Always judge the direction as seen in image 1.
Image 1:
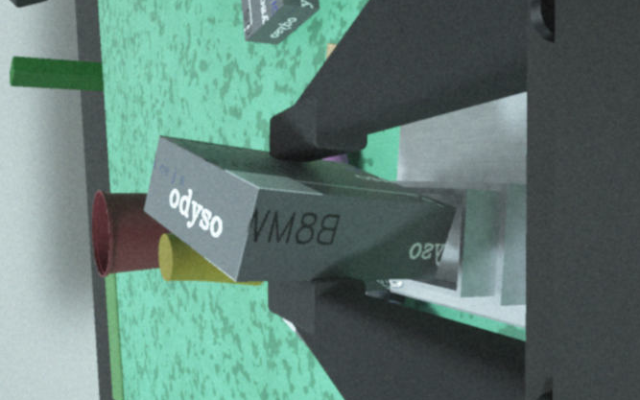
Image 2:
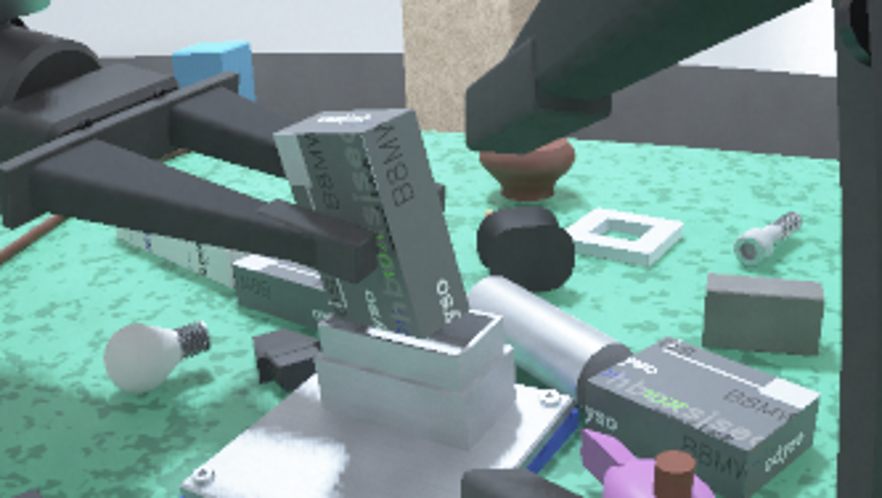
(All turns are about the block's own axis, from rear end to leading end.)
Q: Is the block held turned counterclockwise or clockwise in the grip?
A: Clockwise

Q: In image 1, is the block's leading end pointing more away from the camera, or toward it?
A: Away
